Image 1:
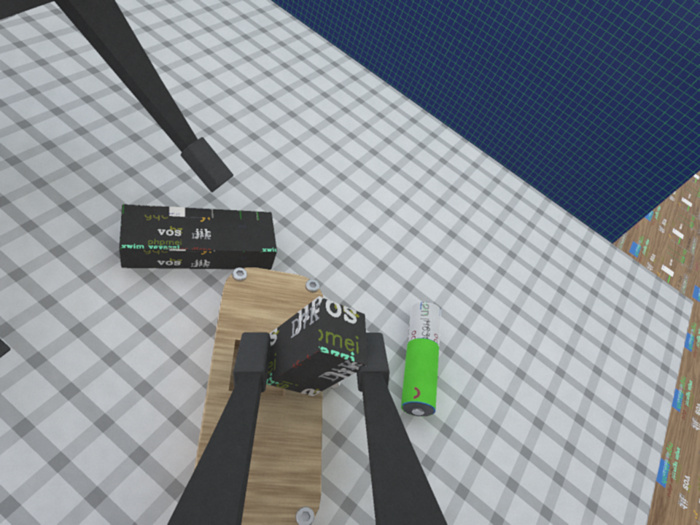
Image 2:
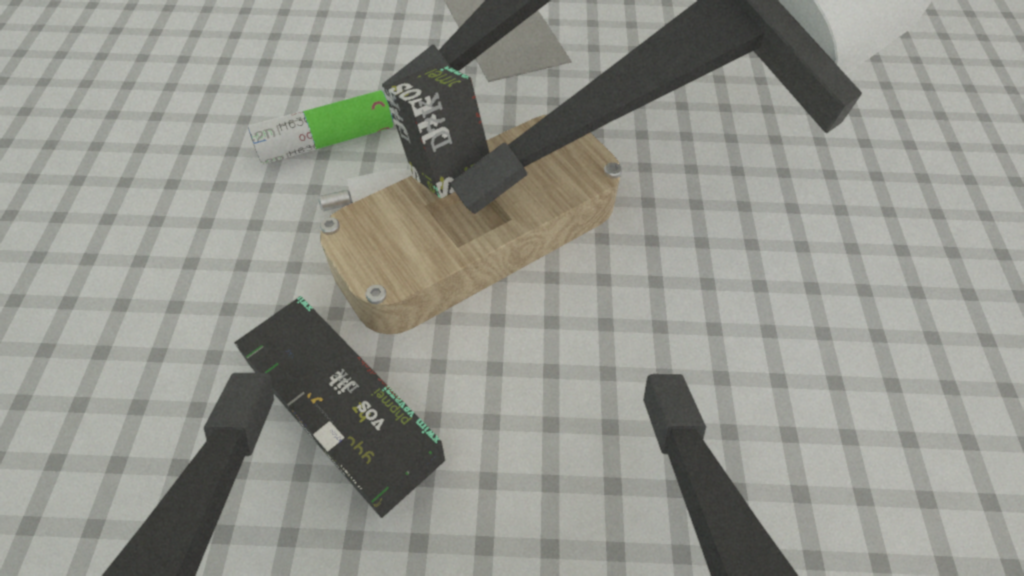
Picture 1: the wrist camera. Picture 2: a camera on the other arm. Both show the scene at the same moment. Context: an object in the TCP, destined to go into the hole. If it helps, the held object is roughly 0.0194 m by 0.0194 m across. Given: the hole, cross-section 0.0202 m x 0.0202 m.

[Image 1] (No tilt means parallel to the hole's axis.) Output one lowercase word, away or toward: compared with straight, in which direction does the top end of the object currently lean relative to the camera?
away
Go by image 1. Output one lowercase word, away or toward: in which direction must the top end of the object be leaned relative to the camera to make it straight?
toward
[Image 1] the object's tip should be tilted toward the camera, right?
no
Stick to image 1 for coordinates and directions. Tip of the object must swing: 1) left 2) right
2
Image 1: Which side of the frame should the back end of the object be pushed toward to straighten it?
Left
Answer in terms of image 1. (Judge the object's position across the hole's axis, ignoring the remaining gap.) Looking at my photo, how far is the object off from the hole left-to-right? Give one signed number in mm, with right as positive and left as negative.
+9.9 mm
